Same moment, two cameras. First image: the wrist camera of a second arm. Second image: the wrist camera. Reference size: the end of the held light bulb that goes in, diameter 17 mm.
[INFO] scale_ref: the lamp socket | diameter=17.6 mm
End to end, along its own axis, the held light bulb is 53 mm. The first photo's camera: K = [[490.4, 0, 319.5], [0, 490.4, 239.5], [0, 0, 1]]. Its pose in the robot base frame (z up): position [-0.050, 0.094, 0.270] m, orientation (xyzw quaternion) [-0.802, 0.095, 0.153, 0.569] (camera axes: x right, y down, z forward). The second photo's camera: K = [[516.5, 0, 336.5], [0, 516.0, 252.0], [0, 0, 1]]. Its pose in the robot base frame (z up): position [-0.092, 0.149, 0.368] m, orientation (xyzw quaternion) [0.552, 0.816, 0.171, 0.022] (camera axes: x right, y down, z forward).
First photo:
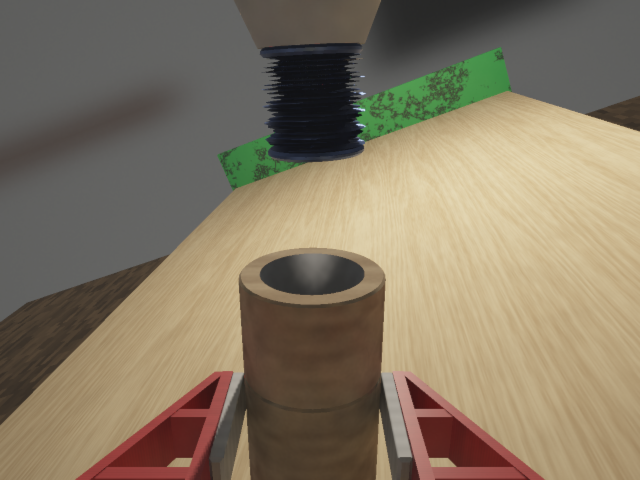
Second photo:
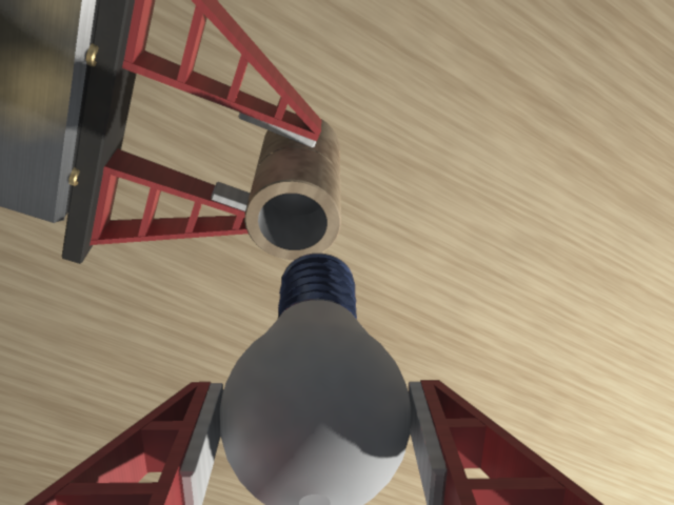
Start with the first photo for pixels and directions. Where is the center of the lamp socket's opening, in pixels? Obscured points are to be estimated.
[312, 272]

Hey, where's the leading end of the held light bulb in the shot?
[316, 153]

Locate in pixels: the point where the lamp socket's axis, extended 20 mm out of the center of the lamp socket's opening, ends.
[311, 152]

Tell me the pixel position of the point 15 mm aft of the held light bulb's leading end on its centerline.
[311, 59]

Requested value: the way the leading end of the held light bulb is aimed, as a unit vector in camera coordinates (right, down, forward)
[0.05, 0.94, 0.33]

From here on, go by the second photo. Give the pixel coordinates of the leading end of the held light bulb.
[317, 281]

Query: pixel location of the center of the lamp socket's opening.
[292, 222]

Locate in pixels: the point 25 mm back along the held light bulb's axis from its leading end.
[316, 361]

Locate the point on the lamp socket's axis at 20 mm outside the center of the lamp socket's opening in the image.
[287, 272]

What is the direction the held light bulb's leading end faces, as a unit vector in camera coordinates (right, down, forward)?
[-0.02, -0.57, 0.82]

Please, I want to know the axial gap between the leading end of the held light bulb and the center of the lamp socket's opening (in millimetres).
18.6

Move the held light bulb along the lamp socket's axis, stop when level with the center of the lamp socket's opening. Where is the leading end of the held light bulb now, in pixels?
[319, 234]

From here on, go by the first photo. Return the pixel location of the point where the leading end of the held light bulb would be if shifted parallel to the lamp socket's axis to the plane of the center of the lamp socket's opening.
[316, 255]

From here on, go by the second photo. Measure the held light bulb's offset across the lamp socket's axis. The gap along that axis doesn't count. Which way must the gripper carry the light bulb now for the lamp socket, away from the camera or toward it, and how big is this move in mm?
Toward the camera, 3.0 mm.

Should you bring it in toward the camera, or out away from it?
In toward the camera

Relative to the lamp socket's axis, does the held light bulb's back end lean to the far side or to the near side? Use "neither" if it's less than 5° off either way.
neither

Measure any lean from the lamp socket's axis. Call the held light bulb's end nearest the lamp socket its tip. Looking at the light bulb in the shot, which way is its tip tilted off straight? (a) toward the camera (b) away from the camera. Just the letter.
b
